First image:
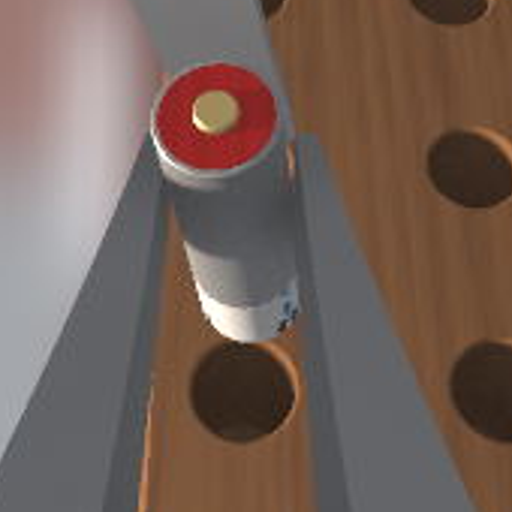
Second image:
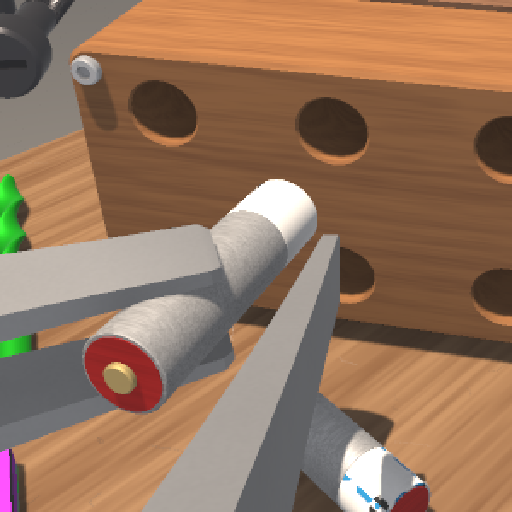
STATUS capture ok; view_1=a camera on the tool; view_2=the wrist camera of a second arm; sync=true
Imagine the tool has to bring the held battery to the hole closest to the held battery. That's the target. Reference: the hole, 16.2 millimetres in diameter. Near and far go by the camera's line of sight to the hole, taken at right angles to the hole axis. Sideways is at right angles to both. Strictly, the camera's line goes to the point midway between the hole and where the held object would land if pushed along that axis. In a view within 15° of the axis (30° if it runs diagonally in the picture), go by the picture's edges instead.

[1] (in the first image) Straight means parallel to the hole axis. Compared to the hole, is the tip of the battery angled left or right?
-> Right.

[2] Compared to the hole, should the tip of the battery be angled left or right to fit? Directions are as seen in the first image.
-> Left.

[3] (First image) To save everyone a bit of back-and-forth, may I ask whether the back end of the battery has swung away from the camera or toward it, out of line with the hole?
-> Toward

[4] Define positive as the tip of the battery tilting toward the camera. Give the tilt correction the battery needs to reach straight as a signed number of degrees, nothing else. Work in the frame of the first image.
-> 6

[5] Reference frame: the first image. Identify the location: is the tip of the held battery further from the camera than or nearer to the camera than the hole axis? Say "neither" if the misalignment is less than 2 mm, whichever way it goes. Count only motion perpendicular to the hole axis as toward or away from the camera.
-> neither

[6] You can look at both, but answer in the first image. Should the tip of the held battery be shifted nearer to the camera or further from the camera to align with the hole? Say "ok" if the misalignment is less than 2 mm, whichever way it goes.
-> ok

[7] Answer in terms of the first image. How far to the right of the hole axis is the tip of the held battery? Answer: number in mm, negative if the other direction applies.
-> 0.8

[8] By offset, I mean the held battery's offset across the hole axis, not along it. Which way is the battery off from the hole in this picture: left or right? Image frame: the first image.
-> right
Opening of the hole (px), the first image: (243, 388)
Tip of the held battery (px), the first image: (252, 292)
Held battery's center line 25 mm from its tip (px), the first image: (236, 215)
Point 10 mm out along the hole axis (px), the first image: (244, 359)
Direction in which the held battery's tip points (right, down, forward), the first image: [0.07, 0.60, 0.80]
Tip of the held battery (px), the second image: (285, 211)
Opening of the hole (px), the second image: (332, 131)
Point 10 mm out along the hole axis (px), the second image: (317, 154)
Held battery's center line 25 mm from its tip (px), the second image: (216, 281)
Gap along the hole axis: 30.2 mm
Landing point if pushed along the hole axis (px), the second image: (333, 135)
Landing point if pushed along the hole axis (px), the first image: (248, 385)
